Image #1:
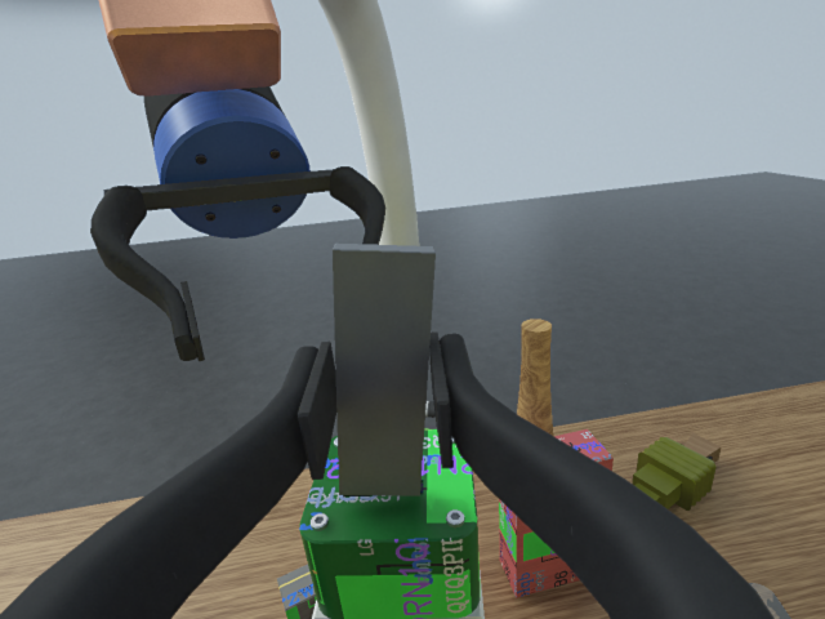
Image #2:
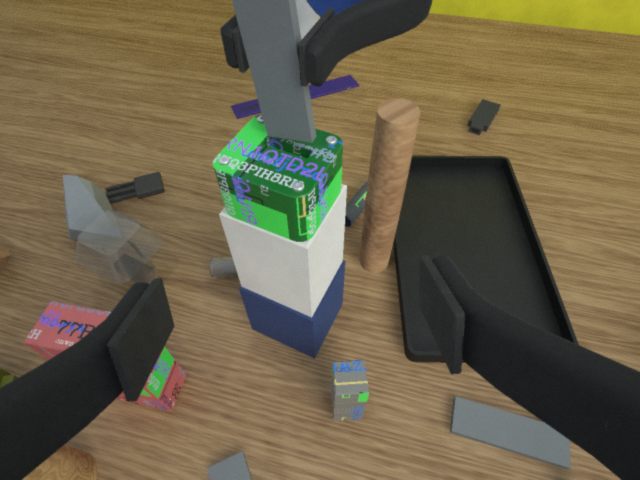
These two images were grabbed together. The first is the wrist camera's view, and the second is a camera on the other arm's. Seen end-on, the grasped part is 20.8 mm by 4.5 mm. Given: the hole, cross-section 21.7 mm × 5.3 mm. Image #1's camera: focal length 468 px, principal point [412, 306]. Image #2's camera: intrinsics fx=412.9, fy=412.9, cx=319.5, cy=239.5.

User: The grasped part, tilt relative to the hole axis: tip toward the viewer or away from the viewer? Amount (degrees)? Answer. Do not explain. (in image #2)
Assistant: 4° toward
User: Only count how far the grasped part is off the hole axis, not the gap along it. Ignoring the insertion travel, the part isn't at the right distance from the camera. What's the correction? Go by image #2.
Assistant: Bring it closer to the camera.
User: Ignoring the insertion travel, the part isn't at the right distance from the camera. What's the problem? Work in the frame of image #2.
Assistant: It's too far from the camera.
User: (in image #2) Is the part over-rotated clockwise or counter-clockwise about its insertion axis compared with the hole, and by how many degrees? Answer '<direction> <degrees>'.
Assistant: counter-clockwise 4
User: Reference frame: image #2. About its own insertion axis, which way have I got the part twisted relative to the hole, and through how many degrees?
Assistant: Counterclockwise, through 4 degrees.
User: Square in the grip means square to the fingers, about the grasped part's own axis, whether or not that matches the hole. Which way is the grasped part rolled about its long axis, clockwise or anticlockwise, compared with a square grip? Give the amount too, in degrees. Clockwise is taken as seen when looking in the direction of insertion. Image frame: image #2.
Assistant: 0°
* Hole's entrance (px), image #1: [383, 488]
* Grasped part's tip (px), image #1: [380, 489]
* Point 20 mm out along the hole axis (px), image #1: [375, 428]
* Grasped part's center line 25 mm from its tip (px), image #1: [381, 410]
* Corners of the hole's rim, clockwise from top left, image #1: [346, 482], [423, 479], [423, 494], [342, 497]
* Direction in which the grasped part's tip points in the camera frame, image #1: [-0.04, 0.92, 0.40]
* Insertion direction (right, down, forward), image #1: [0.08, 0.91, 0.40]
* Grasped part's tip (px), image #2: [291, 136]
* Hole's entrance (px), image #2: [287, 147]
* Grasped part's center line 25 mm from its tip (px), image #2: [280, 80]
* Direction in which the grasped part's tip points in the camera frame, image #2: [0.12, 0.64, 0.76]
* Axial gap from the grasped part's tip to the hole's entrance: 3.1 mm
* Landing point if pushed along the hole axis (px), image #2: [292, 142]
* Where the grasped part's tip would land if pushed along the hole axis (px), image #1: [381, 498]
